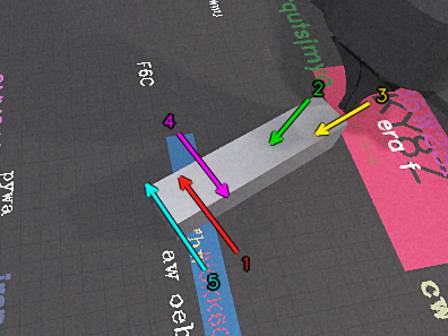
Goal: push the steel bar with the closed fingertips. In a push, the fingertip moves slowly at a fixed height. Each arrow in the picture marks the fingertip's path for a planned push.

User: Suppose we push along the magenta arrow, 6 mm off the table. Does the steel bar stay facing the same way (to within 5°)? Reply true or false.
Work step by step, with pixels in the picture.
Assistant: The push goes from [179, 134] to [226, 195].
In the picture, it goes mostly down.
The center of mass is at [251, 164]. Projected to the push's height, it's at [248, 170].
The push's line passes left of the center of mass.
Pushing down, left of the center of mass, turns it counterclockwise.
Answer: false
